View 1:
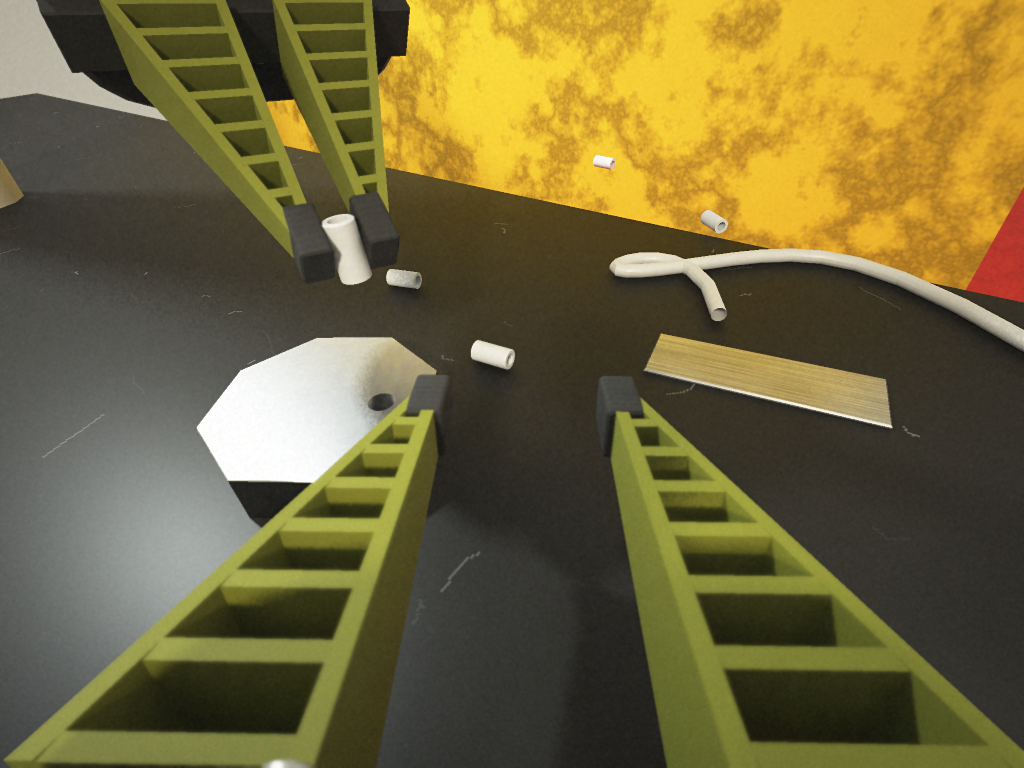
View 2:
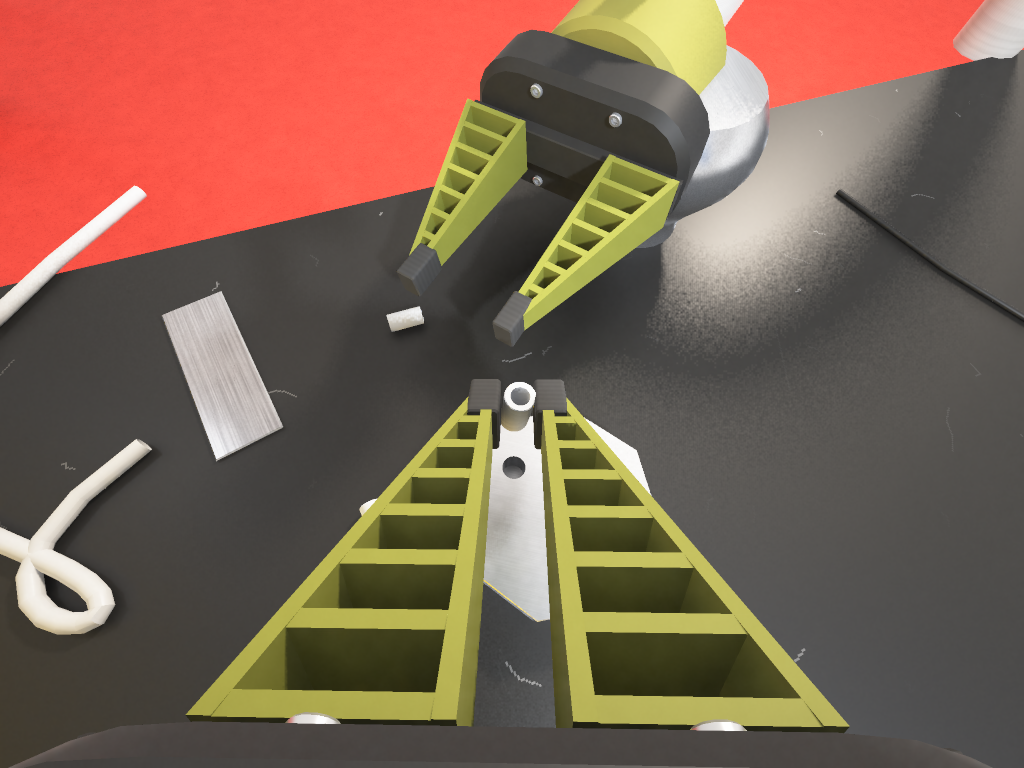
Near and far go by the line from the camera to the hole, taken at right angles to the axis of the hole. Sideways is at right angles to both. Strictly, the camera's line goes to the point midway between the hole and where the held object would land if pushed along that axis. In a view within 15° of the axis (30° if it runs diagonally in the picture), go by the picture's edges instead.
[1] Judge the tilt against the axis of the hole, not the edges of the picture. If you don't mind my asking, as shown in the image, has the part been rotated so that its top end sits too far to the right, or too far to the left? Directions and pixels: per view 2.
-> Its top end sits 4° too far to the right.

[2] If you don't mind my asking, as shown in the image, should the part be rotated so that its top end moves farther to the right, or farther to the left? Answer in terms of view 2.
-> Its top end should move 4° farther to the left.

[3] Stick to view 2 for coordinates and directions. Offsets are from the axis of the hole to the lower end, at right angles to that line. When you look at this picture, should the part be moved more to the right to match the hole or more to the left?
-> right

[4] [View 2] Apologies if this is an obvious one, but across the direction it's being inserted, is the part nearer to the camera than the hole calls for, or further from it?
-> further
